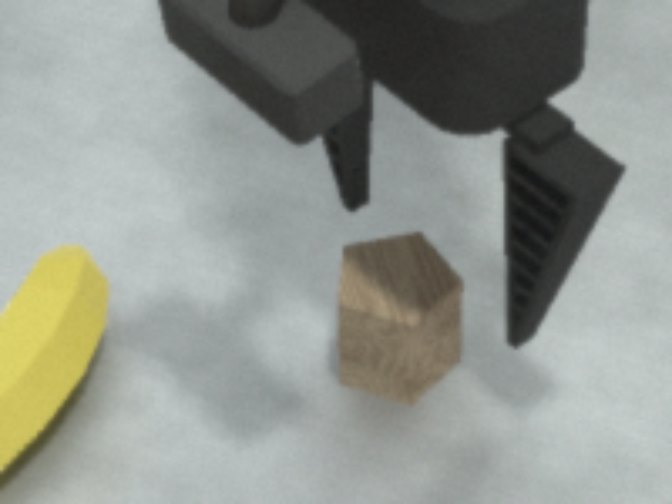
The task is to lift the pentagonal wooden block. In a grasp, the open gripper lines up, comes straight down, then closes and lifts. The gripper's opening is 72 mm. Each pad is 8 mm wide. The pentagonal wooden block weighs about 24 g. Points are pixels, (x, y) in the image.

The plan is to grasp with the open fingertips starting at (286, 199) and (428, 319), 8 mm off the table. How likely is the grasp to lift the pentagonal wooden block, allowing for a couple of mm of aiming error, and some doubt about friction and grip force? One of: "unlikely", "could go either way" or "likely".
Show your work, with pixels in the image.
Way in: a finger hits the pentagonal wooden block at (438, 252).
Answer: unlikely
